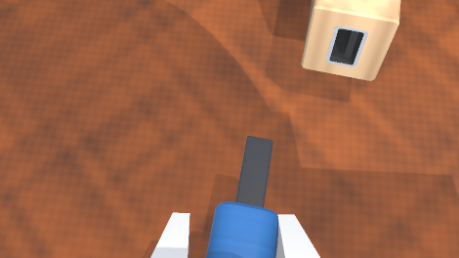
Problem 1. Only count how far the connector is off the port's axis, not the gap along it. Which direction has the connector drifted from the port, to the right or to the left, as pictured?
It has drifted to the left.
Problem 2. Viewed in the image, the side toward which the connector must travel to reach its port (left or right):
Right
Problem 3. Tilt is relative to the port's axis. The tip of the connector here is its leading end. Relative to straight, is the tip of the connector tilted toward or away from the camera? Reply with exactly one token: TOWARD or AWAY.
AWAY
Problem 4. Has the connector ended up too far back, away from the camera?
Yes
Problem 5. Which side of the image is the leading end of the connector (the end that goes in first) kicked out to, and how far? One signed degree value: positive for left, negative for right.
2°
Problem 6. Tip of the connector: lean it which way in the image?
Right
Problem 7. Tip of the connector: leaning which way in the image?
Left
